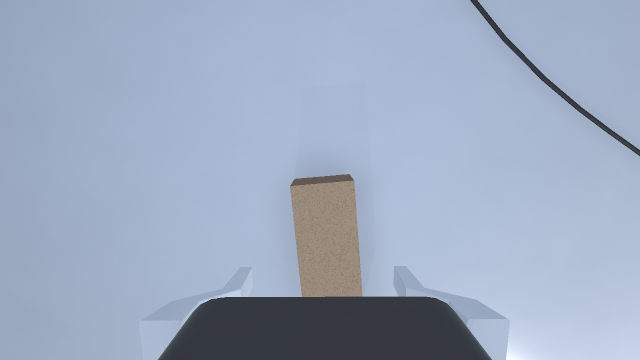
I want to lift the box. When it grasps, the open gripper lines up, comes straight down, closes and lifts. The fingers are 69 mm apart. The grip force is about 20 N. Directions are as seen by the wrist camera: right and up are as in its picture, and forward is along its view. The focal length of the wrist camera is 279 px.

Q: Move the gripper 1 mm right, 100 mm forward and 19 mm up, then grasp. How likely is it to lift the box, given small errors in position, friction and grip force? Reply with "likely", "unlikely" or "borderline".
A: borderline

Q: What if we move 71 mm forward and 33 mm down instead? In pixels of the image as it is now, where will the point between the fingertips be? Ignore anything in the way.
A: (321, 287)

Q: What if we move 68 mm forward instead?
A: (322, 244)

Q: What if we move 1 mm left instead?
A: (321, 276)

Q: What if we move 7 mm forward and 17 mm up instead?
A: (322, 239)
